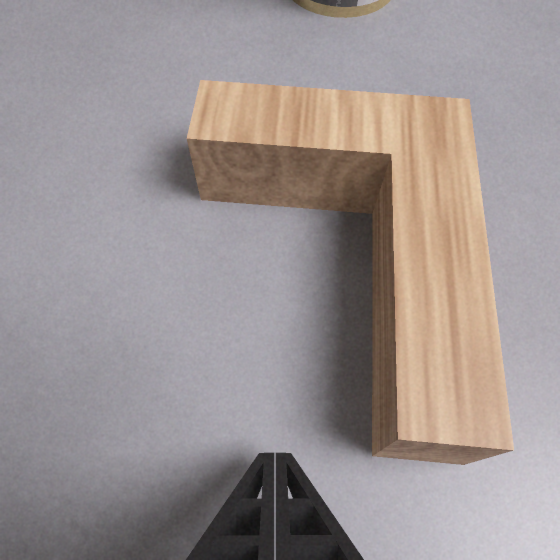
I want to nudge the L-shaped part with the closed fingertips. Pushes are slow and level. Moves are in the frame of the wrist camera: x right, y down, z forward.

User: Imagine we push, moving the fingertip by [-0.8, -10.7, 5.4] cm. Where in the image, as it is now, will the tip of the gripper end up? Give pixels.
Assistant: [254, 100]

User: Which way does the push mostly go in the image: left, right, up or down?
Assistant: up

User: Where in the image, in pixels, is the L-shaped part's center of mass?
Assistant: [371, 219]

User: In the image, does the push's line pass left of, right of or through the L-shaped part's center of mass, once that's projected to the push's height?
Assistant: Left of it

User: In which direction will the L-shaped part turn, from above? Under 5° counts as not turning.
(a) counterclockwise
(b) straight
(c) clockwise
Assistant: c

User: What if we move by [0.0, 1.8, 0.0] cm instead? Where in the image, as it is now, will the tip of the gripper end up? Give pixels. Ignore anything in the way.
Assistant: [275, 536]
